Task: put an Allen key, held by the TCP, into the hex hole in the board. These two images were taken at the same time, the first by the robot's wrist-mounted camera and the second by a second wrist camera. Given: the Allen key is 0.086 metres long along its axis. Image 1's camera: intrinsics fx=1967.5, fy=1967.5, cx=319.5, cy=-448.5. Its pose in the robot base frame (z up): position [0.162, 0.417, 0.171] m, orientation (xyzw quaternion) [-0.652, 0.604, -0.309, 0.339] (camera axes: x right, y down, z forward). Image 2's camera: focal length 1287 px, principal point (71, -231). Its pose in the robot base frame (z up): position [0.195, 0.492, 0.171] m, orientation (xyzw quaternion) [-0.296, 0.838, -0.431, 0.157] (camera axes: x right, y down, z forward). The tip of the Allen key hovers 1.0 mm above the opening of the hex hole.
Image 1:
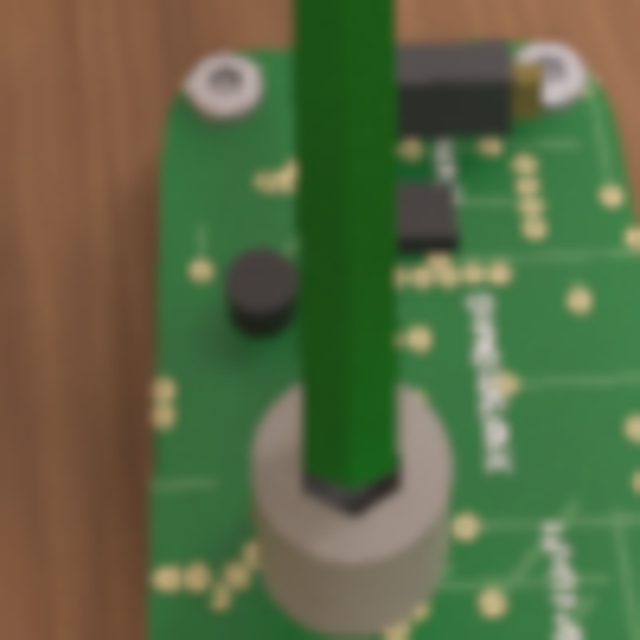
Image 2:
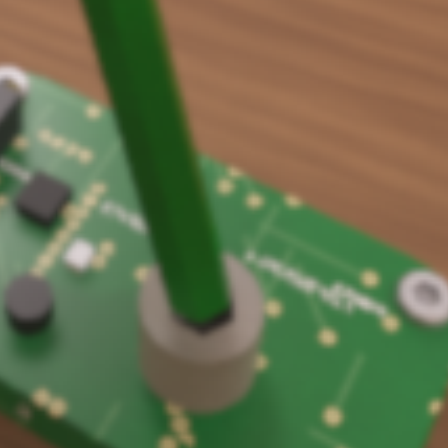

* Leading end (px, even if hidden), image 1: (350, 452)
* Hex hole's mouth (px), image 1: (351, 462)
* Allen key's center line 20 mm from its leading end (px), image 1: (346, 210)
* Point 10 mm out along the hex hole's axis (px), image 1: (351, 379)
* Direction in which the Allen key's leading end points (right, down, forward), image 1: [0.02, 0.94, 0.34]
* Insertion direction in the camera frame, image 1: [0.01, 0.82, 0.58]
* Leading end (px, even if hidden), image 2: (200, 296)
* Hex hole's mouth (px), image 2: (201, 302)
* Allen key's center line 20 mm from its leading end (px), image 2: (163, 161)
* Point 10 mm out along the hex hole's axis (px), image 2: (206, 247)
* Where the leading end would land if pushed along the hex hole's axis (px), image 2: (200, 302)
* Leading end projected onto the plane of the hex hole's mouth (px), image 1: (350, 460)
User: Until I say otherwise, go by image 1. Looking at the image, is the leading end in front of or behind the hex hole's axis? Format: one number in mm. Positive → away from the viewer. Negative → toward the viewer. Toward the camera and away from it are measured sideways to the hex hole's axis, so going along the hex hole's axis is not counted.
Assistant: 0.1
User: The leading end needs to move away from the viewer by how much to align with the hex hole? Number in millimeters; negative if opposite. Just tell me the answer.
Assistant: -0.1
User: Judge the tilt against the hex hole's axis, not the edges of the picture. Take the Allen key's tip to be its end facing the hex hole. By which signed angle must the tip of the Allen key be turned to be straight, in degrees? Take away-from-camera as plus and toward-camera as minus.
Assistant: +16°
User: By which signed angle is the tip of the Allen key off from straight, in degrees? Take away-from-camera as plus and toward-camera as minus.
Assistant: -16°
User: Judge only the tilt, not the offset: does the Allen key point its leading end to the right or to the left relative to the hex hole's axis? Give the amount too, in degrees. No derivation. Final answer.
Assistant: Right, 1 degree
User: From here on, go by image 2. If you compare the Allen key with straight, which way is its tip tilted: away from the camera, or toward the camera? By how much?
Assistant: Toward the camera, 6 degrees
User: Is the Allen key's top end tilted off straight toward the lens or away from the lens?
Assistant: Away from the lens, 6 degrees.
